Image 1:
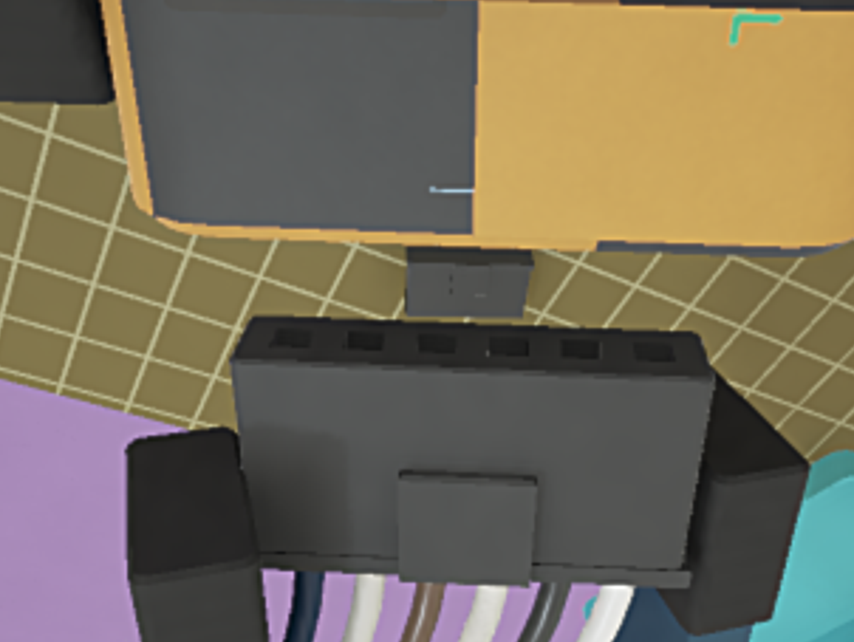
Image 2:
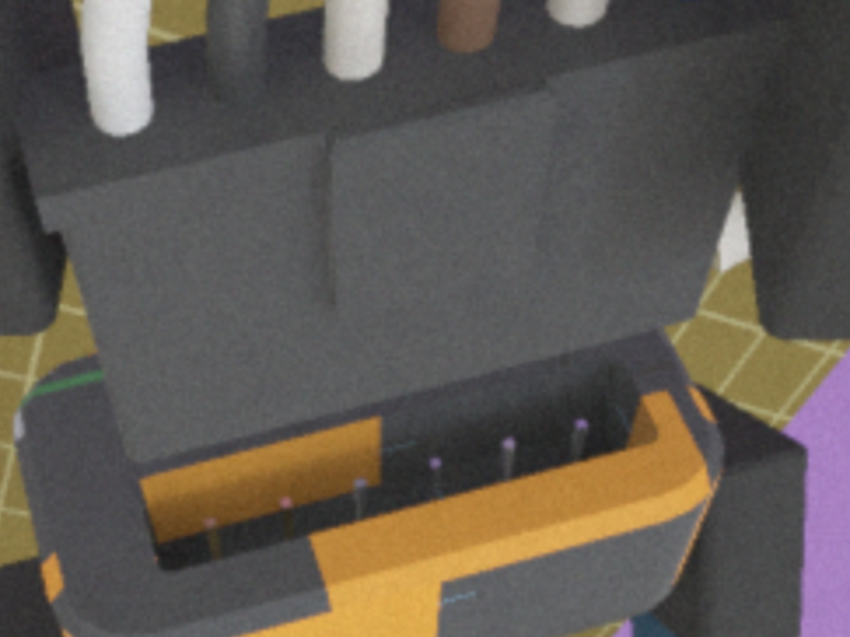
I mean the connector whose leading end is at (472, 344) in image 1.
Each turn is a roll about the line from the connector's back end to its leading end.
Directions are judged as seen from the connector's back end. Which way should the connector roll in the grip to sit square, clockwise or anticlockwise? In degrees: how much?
clockwise, 19 degrees
